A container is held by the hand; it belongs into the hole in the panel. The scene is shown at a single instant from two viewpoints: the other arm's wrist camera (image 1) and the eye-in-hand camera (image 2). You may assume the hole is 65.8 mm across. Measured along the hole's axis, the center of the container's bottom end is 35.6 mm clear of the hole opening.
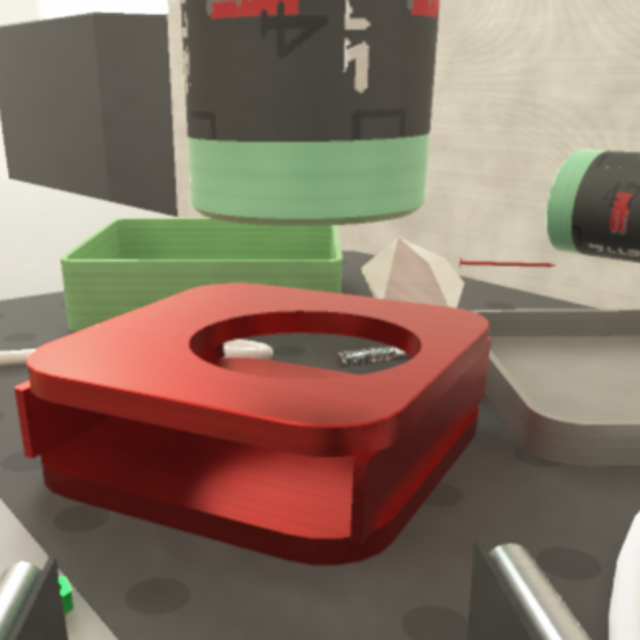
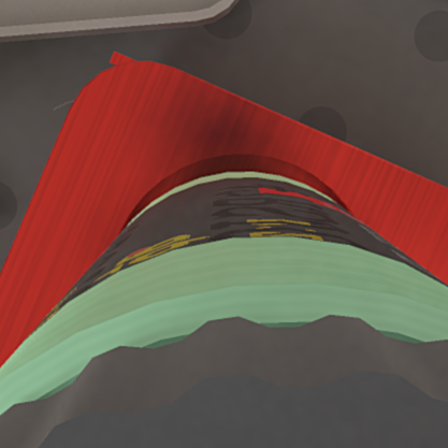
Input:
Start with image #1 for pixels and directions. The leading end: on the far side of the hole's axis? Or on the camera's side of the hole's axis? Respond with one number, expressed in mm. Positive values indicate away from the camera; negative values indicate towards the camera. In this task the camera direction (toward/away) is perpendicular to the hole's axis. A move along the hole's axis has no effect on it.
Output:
0.4

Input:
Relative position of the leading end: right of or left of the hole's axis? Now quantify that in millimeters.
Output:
Right, 0.1 mm
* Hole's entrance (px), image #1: (304, 340)
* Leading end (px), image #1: (306, 208)
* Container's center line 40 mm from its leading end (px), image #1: (308, 34)
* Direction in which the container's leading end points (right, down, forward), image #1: [0.02, 0.89, 0.46]
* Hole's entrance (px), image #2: (241, 287)
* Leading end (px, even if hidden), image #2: (243, 319)
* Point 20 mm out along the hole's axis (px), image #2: (243, 304)
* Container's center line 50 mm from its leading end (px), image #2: (251, 398)
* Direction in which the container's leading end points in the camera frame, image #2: [-0.02, -0.08, 1.00]
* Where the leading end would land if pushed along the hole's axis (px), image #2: (240, 287)
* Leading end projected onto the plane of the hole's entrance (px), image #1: (304, 339)
